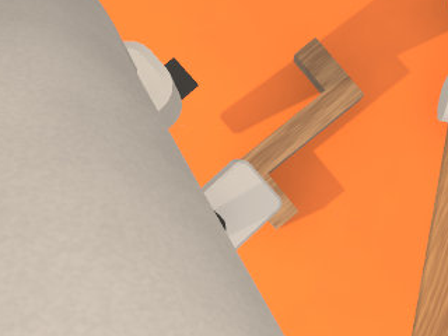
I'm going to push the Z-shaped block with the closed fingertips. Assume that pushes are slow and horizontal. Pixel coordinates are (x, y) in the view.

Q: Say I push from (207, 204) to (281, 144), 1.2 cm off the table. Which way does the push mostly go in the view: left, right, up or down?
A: right

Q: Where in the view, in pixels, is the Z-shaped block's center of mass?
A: (295, 133)

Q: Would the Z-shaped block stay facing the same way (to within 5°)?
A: Yes.
